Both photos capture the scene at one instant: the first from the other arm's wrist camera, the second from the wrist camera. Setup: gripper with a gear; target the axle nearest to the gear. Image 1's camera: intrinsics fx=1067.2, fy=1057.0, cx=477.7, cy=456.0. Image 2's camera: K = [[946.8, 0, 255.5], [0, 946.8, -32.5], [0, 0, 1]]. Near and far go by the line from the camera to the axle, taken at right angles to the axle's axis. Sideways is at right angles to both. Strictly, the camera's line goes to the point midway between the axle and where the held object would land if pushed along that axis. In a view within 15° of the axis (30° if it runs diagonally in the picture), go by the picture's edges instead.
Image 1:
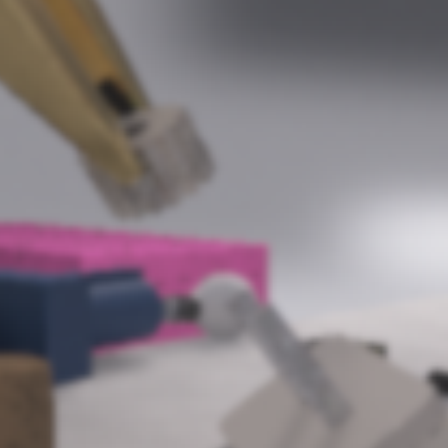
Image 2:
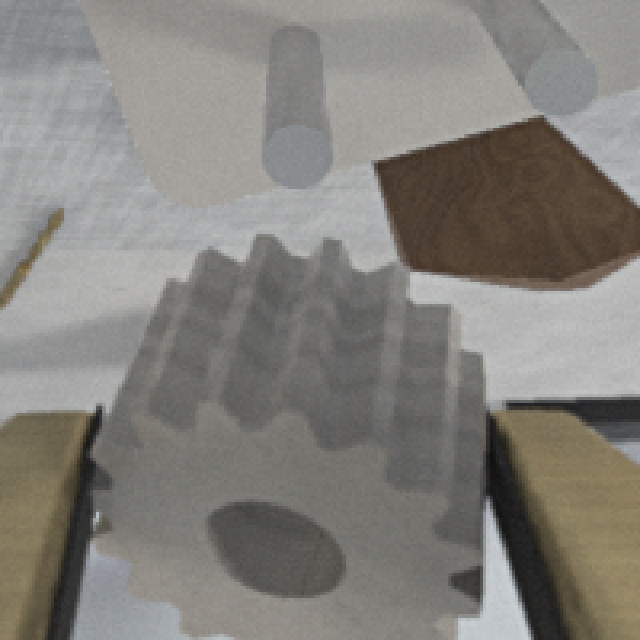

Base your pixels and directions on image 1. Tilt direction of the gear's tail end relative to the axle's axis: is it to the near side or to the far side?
Near side

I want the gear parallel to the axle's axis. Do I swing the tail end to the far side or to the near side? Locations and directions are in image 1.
Far side

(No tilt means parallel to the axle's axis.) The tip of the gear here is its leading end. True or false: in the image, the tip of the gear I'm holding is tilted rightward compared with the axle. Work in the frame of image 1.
False

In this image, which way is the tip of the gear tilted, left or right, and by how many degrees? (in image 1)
Left, 7.5 degrees

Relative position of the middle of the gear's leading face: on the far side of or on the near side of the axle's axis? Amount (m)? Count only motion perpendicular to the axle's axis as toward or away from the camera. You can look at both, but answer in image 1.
0.0009 m to the far side

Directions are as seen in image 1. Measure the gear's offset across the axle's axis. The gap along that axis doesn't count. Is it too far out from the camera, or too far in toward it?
Too far out from the camera, 0.9 mm.

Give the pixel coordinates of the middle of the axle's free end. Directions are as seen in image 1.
[258, 312]

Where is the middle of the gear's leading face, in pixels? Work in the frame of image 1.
[164, 189]

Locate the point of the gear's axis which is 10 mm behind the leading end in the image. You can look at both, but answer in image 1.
[145, 156]

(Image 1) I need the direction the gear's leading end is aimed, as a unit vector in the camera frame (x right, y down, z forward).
[0.32, 0.72, 0.62]

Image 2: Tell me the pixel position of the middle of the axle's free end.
[297, 157]

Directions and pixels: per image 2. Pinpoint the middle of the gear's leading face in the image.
[313, 367]

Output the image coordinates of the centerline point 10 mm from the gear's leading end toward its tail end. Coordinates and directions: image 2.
[291, 466]

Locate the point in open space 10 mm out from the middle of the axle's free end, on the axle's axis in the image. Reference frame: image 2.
[298, 194]

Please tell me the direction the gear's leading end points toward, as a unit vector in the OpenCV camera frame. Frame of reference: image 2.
[0.23, -0.43, 0.87]

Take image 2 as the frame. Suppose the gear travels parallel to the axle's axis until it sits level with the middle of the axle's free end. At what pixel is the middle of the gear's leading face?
[304, 158]

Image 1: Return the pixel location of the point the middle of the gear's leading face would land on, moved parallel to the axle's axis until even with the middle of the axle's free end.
[259, 311]
